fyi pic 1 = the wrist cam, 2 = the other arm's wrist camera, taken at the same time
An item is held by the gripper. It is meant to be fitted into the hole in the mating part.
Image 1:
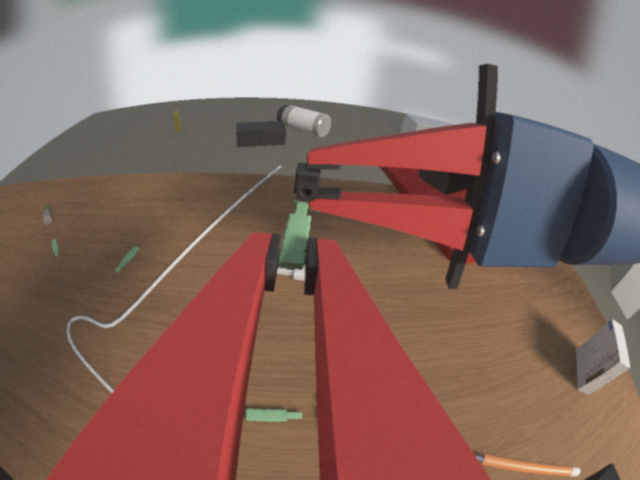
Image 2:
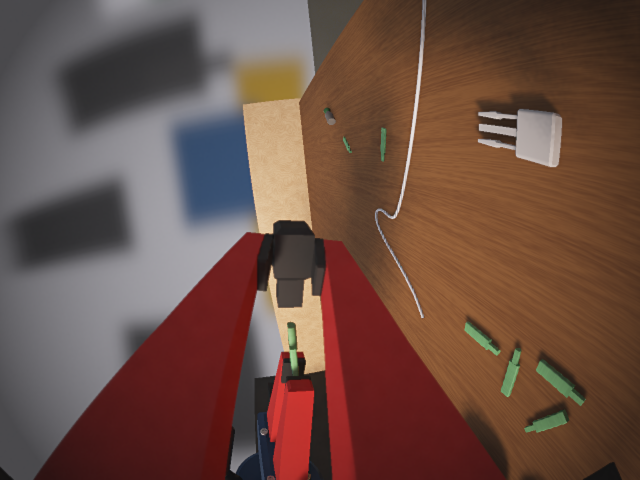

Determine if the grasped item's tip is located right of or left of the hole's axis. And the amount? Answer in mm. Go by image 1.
0.9 mm left
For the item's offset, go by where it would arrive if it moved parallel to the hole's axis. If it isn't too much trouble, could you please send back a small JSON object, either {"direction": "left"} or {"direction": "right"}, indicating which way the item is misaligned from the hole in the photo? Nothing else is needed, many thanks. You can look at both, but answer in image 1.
{"direction": "left"}
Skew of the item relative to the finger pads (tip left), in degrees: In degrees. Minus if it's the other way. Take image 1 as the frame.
-4
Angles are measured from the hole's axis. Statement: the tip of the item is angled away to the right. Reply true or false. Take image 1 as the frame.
true
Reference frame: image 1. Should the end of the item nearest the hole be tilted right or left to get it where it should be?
left
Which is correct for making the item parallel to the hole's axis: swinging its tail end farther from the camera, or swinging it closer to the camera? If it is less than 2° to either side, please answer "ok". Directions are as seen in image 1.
Closer
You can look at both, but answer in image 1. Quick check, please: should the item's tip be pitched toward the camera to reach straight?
No
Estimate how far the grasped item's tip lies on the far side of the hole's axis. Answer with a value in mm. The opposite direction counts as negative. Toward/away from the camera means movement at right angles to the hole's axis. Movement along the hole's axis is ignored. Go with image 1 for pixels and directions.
1.0
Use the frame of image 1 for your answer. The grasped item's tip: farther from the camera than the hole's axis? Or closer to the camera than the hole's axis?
Farther
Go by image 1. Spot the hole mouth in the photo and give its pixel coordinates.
(306, 192)
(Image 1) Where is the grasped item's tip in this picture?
(302, 204)
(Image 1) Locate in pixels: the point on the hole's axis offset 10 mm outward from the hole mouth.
(305, 202)
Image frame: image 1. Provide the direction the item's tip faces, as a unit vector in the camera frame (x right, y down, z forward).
[0.04, -0.61, 0.79]
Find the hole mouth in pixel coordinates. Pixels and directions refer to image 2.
(288, 301)
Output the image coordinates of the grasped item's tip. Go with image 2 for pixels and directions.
(290, 325)
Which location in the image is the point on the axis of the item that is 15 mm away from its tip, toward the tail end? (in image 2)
(293, 354)
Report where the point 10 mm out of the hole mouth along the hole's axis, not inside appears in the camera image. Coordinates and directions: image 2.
(287, 326)
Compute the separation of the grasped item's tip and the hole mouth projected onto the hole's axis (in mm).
10.2
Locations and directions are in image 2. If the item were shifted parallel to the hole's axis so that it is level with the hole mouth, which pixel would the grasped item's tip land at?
(291, 299)
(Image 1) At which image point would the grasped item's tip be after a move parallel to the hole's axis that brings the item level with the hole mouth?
(303, 194)
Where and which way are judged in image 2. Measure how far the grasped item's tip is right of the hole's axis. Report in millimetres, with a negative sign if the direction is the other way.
0.9
